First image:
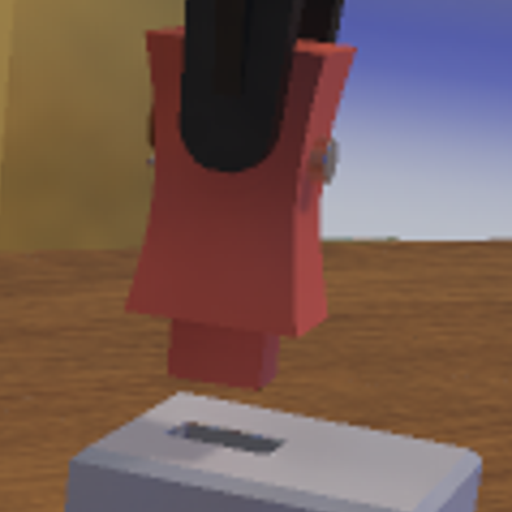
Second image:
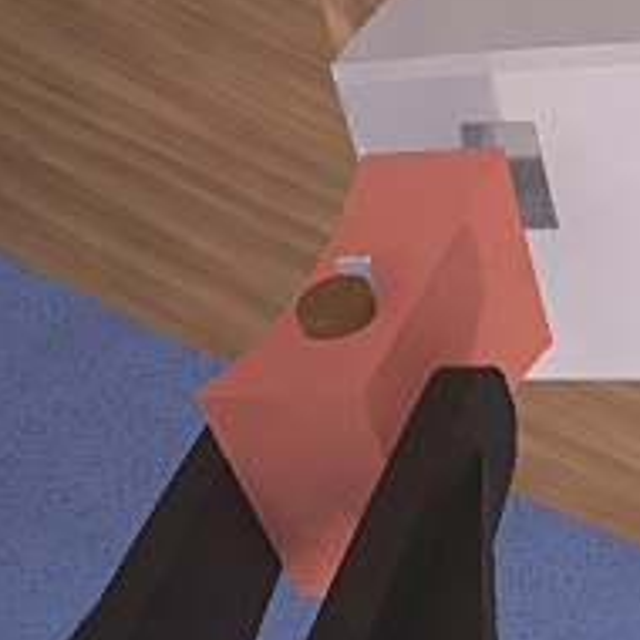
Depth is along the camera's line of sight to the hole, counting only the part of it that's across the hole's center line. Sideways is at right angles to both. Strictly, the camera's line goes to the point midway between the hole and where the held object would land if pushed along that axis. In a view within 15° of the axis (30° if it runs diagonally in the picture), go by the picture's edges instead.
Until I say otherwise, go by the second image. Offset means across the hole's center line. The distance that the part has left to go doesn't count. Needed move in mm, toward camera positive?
-1.5 mm
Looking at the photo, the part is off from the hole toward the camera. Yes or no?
Yes
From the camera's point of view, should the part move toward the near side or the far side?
Toward the far side.
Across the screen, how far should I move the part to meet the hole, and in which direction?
0.7 mm to the right
